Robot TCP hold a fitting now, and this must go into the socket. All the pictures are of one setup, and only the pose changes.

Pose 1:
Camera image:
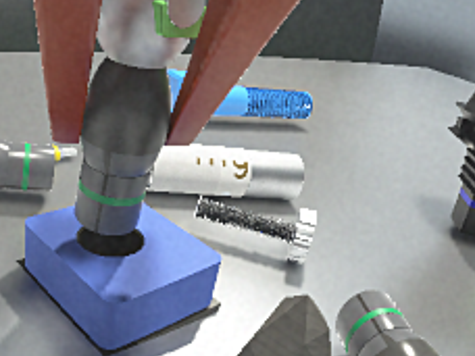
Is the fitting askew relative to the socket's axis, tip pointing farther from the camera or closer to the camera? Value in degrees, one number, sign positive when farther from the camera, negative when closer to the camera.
1
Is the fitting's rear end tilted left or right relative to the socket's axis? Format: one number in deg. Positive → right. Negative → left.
5
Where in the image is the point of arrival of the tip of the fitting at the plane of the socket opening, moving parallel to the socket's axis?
(103,240)

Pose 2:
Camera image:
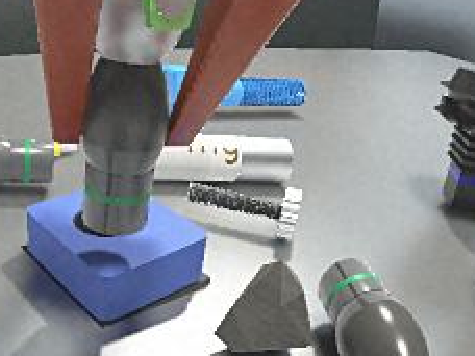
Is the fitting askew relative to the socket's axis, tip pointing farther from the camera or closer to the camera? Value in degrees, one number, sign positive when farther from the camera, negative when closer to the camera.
-1
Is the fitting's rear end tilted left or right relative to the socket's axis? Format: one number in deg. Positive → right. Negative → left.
4
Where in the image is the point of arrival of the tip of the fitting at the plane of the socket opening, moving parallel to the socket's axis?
(112,249)

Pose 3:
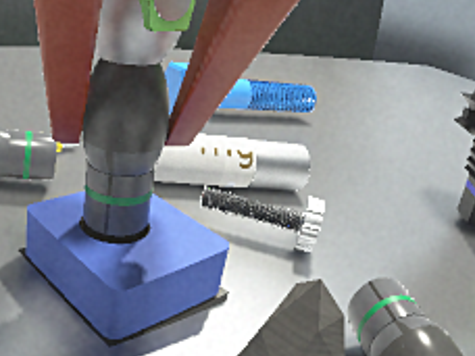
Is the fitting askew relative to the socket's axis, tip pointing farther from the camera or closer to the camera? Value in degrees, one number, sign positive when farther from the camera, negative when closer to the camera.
0
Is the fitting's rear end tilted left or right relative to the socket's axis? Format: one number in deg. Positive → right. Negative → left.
0
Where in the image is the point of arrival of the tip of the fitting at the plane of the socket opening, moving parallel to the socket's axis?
(114,224)

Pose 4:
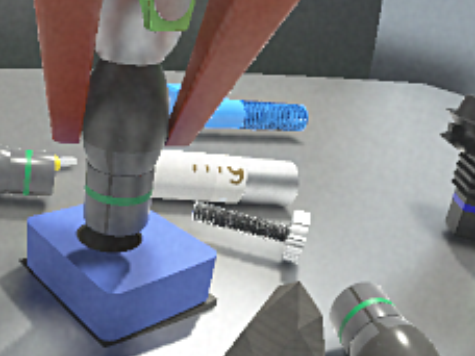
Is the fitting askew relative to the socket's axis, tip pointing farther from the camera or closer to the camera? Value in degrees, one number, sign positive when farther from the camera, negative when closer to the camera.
2
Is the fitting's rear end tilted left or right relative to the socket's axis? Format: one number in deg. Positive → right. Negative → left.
0
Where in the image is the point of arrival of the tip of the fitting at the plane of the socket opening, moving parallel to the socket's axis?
(112,248)

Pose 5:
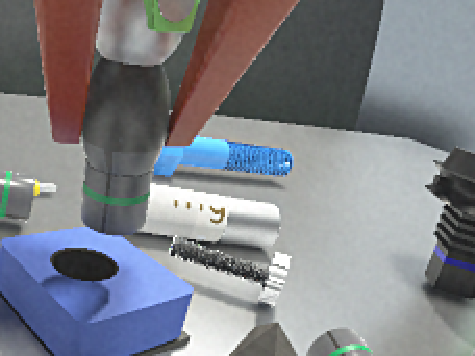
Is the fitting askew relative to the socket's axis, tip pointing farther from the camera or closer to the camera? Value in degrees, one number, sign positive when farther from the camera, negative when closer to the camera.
6
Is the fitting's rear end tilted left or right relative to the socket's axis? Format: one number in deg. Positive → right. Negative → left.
-3
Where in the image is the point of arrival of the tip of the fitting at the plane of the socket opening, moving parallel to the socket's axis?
(103,267)

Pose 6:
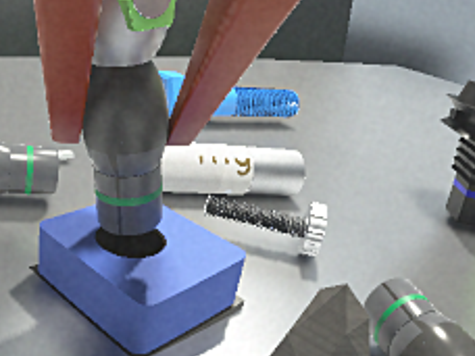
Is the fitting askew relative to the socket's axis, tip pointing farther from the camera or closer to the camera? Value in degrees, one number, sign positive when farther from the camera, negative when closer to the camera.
3
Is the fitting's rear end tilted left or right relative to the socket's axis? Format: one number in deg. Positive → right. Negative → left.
-8
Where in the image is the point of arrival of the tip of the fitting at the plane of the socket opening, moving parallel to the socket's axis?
(128,231)

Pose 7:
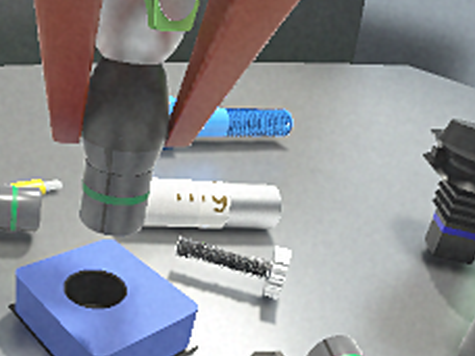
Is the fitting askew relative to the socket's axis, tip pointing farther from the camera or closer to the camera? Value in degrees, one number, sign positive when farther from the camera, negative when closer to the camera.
-2
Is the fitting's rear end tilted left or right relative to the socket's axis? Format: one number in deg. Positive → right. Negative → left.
2
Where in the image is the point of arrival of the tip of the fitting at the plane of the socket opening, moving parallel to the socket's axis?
(103,296)
